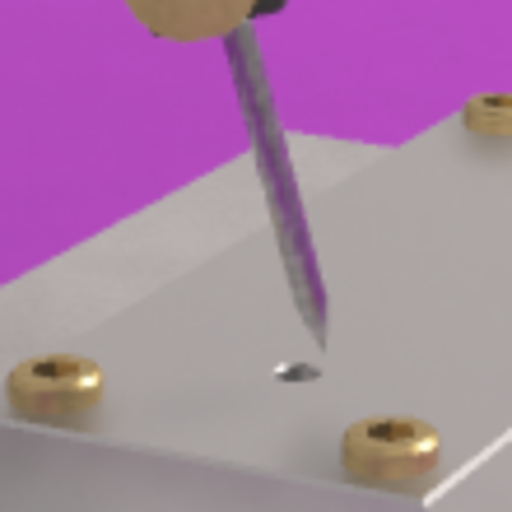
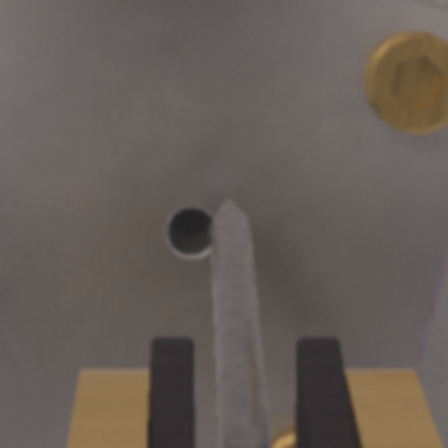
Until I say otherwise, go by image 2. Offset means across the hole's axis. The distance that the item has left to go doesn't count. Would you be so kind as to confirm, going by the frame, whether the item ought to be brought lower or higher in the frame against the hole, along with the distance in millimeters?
Lower, 2.5 mm

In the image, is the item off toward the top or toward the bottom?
Top

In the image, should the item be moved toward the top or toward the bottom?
Bottom

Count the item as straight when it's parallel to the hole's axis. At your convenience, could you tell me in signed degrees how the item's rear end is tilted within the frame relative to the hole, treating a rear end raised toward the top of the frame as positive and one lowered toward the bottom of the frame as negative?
-15°

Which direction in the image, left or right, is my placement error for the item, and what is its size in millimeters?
Right, 2.4 mm
